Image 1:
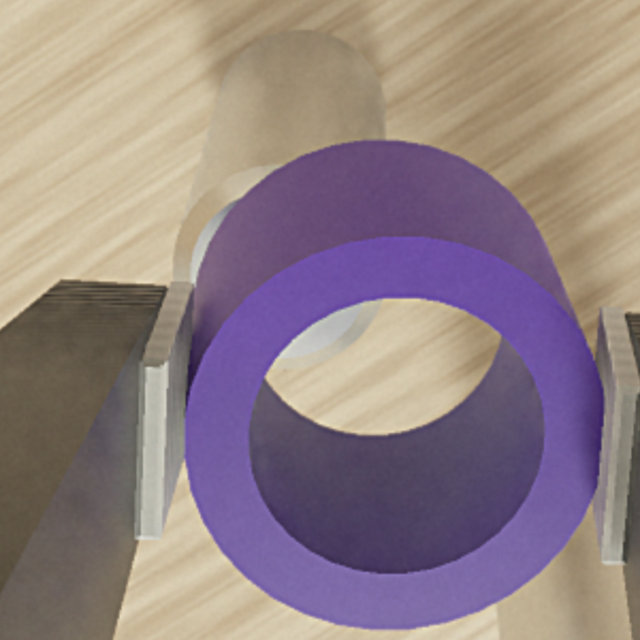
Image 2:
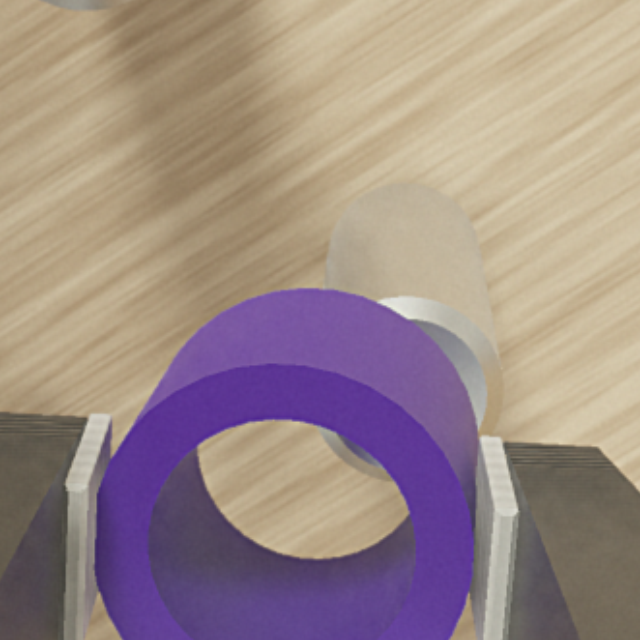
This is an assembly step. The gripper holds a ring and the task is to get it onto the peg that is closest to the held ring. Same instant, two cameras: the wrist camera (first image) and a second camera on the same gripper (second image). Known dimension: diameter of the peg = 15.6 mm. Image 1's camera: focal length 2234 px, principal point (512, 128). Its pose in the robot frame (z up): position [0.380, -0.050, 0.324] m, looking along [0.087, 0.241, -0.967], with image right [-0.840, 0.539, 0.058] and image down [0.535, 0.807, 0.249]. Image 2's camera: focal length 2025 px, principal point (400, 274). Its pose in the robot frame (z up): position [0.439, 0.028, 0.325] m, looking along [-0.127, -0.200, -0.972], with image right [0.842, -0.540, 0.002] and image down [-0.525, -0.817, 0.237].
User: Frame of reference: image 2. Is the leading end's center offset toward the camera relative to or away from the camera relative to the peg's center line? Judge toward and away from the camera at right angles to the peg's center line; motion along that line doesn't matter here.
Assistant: Away

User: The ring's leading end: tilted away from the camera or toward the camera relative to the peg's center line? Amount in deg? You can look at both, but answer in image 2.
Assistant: Away, 1 degree

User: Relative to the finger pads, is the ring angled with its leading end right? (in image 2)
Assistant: Yes

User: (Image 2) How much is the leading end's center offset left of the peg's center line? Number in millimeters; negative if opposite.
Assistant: 7

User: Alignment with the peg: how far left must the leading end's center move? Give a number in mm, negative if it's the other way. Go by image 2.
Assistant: -7

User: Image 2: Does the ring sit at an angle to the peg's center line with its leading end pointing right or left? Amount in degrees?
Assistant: Right, 3 degrees

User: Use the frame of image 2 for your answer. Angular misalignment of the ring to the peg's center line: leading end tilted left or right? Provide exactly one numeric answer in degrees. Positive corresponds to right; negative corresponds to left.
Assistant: 3
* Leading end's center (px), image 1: (376, 315)
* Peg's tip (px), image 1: (280, 274)
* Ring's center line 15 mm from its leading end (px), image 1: (391, 399)
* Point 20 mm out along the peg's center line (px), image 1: (266, 373)
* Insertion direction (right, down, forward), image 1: [-0.06, -0.25, 0.97]
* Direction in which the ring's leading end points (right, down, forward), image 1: [-0.12, -0.26, 0.96]
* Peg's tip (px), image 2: (406, 396)
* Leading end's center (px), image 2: (313, 448)
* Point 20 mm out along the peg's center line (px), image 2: (407, 481)
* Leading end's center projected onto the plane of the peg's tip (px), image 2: (319, 404)
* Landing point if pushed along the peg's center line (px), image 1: (376, 264)

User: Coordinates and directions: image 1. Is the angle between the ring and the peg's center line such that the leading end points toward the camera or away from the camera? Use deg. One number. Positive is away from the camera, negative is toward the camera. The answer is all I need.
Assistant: 0

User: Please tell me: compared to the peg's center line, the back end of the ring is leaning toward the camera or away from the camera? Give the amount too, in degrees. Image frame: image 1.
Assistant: 0 degrees

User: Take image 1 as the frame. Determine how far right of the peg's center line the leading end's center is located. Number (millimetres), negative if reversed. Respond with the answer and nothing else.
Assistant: 7

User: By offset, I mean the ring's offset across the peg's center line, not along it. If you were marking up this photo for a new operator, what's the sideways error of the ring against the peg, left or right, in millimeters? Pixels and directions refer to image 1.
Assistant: Right, 7 mm
